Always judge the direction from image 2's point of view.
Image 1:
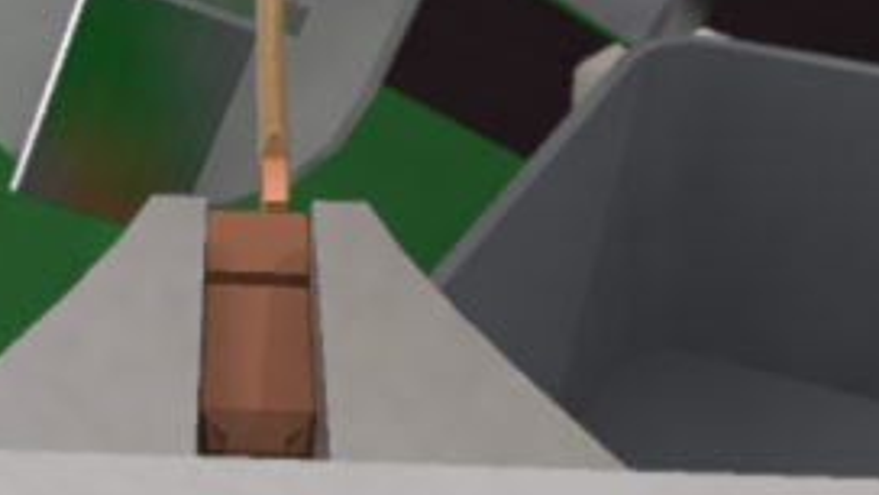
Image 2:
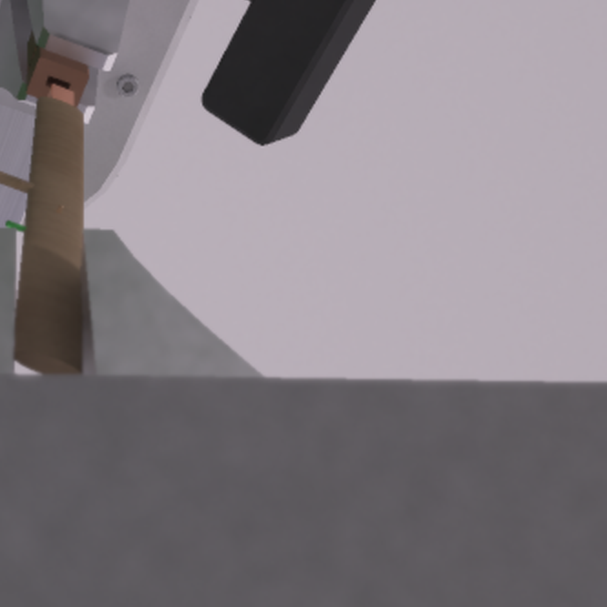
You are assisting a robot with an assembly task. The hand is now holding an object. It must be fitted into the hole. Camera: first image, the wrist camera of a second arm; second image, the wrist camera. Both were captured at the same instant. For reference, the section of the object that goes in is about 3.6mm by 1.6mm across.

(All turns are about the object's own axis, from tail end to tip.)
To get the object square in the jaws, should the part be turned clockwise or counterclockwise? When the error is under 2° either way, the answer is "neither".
counterclockwise
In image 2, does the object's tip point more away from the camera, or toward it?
away
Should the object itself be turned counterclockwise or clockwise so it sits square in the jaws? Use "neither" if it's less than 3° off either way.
counterclockwise
